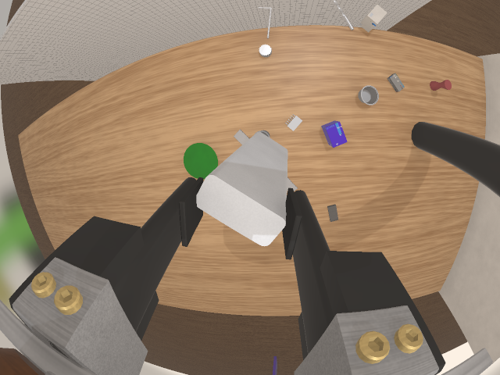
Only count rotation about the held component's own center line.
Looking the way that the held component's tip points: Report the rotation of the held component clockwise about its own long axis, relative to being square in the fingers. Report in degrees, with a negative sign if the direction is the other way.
25
